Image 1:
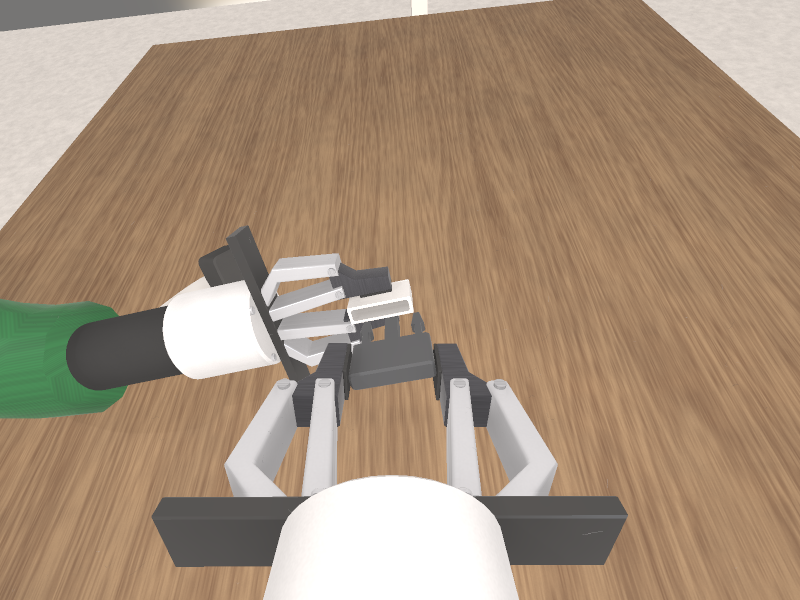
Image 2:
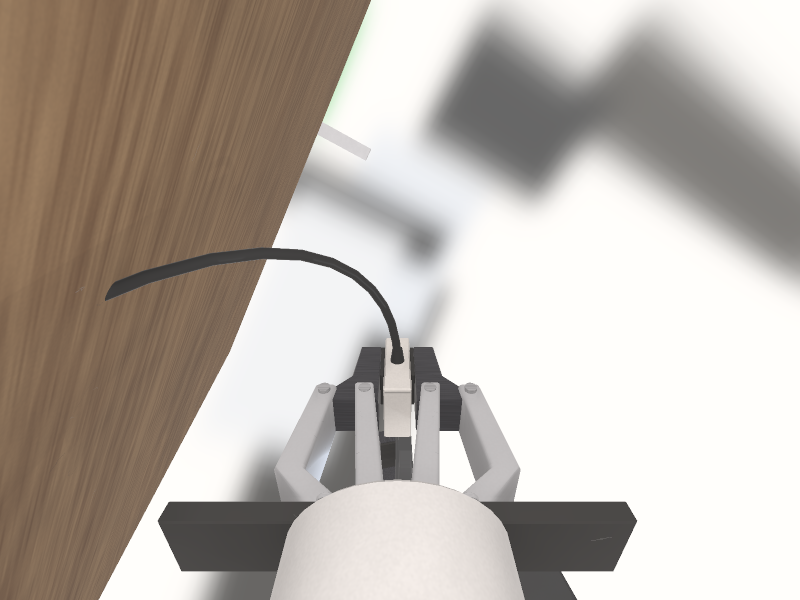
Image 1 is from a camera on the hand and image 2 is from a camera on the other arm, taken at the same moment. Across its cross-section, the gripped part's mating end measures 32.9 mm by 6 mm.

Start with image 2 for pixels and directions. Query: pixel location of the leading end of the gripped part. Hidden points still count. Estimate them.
[404, 427]
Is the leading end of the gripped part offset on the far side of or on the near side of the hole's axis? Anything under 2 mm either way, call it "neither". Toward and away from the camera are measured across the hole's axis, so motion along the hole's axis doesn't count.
Far side
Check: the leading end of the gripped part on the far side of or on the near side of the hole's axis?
Far side
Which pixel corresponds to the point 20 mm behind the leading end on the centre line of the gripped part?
[404, 455]
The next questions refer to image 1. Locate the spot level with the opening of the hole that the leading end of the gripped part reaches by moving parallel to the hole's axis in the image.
[392, 302]
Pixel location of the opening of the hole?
[380, 310]
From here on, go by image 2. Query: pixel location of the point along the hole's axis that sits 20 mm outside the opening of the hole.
[397, 437]
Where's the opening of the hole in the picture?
[397, 405]
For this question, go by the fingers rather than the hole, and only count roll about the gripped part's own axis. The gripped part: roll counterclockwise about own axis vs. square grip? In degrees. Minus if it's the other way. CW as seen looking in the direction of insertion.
12
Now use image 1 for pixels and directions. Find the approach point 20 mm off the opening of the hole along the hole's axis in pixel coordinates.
[379, 328]
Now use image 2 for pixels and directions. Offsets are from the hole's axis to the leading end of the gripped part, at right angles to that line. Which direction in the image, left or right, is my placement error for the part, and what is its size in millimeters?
Right, 3.5 mm
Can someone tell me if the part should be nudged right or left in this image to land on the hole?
It should be nudged left.
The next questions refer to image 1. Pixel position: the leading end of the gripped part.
[392, 321]
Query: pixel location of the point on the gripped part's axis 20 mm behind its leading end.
[392, 343]
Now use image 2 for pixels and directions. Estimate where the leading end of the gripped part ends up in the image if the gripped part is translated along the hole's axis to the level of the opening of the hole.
[404, 393]
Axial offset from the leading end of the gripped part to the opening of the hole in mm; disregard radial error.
21.7 mm
